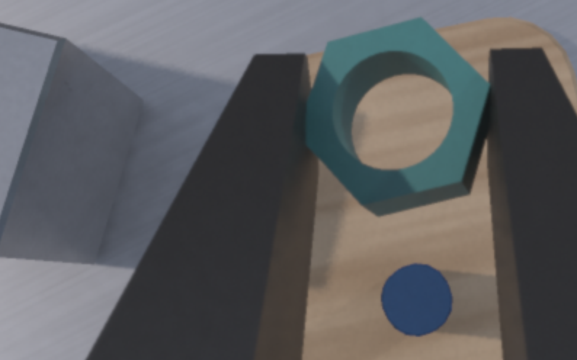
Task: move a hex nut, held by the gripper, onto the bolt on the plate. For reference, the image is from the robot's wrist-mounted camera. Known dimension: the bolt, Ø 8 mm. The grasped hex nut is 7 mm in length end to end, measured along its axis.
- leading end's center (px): (406, 128)
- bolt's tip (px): (417, 299)
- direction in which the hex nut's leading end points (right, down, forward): [0.18, 0.29, 0.94]
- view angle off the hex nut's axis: 15 degrees
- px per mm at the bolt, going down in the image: 9.4
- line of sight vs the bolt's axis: 2 degrees
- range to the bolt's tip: 11.2 cm
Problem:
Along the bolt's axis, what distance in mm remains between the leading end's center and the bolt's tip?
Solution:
Unclear when looking along the axis: about 31 to 43 mm. A look from the side would settle it.
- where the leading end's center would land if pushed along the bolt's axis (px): (398, 175)
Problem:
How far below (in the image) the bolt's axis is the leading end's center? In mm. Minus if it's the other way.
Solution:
-13.7
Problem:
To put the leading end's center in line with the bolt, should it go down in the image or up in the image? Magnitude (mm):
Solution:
13.7 mm down
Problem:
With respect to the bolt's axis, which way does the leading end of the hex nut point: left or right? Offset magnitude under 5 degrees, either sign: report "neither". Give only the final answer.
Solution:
right
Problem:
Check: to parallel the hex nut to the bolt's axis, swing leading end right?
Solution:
no
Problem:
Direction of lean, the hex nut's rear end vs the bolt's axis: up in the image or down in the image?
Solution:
up
